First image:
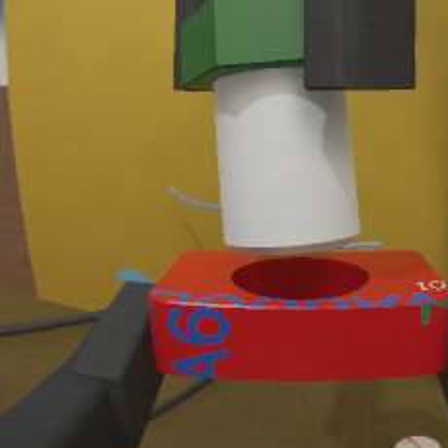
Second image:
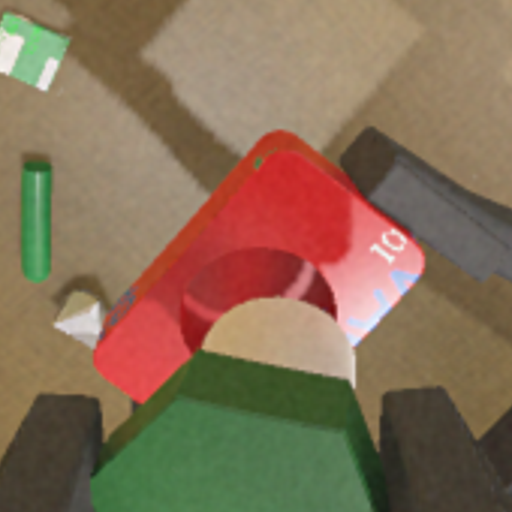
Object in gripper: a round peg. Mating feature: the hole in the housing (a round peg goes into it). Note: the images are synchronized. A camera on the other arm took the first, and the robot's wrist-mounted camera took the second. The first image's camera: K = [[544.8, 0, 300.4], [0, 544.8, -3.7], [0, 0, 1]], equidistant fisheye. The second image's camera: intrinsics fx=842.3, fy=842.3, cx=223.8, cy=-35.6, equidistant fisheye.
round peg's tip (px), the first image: (293, 246)
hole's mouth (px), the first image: (300, 276)
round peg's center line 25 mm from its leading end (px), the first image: (283, 135)
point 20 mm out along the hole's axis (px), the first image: (300, 195)
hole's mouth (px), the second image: (258, 319)
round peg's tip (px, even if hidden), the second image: (279, 362)
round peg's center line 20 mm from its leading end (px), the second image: (265, 412)
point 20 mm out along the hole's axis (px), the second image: (261, 365)
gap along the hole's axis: 9 mm
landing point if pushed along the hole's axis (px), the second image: (276, 340)
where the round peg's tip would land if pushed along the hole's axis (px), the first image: (293, 284)
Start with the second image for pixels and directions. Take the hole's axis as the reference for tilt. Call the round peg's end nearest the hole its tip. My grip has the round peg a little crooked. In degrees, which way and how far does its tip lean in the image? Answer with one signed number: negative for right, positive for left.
-9°
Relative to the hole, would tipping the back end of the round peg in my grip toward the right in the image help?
Yes
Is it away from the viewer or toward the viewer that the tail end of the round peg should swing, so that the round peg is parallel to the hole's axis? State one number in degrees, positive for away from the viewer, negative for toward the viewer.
2
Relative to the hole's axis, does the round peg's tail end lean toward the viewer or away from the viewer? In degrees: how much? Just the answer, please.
2° toward
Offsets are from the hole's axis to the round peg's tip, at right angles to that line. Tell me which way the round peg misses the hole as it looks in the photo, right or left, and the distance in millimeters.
Right, 3 millimeters
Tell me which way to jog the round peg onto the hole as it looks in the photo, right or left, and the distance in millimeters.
Left, 3 millimeters
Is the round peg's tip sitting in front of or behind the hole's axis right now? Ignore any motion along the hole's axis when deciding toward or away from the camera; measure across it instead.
behind
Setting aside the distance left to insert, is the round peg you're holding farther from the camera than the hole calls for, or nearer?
Farther
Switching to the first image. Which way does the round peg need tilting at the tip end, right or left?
Left
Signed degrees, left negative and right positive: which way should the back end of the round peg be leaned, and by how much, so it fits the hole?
+5°
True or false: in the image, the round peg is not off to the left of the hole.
False
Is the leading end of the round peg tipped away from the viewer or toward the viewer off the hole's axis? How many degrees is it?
8° toward
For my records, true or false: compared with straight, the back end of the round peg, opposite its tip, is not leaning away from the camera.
False
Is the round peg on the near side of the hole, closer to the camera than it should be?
Yes
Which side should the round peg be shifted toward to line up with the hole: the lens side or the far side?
the far side
